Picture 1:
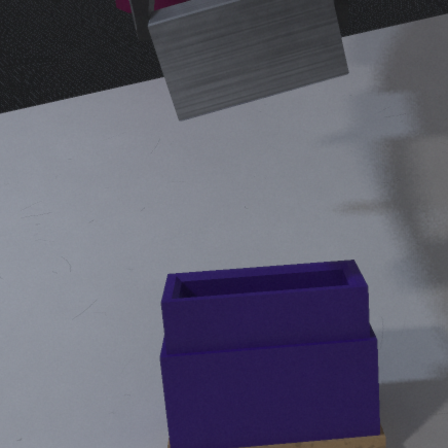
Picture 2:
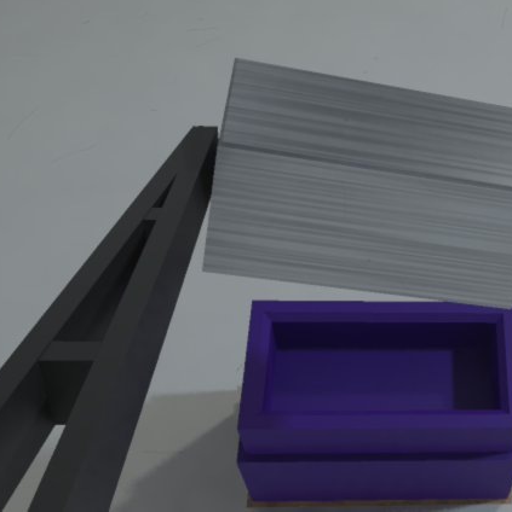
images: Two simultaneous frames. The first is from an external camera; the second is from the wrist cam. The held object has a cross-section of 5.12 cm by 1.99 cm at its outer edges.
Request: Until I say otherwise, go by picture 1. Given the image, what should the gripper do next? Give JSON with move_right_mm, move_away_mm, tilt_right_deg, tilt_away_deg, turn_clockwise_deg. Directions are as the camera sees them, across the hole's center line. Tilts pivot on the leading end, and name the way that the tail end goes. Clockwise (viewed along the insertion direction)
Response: {"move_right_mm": -3.7, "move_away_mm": -4.1, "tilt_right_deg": 11, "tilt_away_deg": 11, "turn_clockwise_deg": 0}
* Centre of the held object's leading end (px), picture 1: [261, 89]
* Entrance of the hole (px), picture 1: [263, 279]
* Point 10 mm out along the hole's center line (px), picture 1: [261, 249]
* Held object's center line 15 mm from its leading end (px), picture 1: [248, 39]
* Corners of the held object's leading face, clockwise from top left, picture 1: [181, 103], [338, 59], [347, 74], [180, 121]
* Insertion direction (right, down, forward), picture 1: [0.06, 0.95, 0.32]
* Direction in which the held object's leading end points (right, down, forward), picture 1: [0.24, 0.84, 0.49]
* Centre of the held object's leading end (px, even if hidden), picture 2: [363, 247]
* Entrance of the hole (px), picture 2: [384, 361]
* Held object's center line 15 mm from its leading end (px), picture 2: [382, 187]
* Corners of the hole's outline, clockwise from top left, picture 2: [270, 318], [496, 319], [501, 407], [261, 408]
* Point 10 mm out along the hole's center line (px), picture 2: [384, 343]
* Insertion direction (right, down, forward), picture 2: [-0.09, 0.57, 0.82]
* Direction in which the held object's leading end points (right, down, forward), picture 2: [-0.28, 0.70, 0.66]
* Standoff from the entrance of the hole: 58.0 mm
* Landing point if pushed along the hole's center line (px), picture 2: [366, 378]
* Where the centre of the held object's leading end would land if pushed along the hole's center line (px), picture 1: [274, 275]
